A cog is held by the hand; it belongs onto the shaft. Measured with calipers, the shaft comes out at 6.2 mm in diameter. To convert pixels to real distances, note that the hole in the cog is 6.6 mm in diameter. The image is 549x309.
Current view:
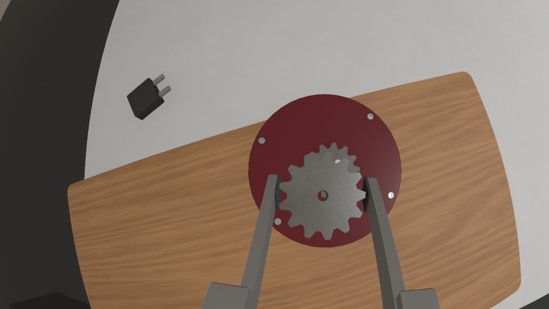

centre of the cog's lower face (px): [321, 196]
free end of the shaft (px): [338, 163]
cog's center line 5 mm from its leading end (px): [322, 195]
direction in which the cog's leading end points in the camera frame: [0.06, 0.17, 0.98]

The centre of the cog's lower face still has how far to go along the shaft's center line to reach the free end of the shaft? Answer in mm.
Hard to tell from nearly end-on: roughly 27 to 48 mm. A look from the side would help.
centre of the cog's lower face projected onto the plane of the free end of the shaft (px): [318, 196]
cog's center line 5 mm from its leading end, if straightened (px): [321, 195]

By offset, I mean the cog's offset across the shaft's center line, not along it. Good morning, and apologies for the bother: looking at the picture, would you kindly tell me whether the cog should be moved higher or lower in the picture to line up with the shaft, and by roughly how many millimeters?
Higher, by 25.4 mm

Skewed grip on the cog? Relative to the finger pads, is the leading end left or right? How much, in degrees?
3° left
